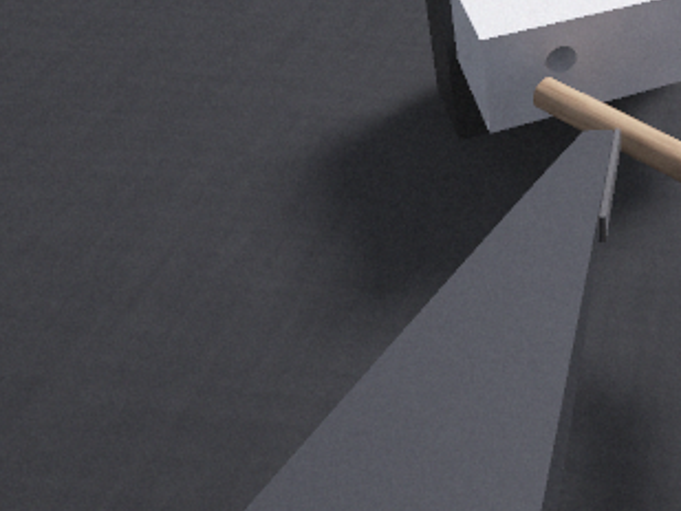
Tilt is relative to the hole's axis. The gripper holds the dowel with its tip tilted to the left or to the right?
The tip is tilted to the left.
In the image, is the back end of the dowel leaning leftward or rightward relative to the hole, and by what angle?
Rightward, 27°
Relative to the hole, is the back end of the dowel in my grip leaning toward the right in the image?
Yes
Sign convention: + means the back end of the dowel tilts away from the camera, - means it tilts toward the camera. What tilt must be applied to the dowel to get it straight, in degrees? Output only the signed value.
-11
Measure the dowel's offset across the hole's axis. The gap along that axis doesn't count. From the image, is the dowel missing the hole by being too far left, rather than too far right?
Yes
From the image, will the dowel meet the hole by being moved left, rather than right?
No
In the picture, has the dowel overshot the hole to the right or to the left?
It has overshot to the left.
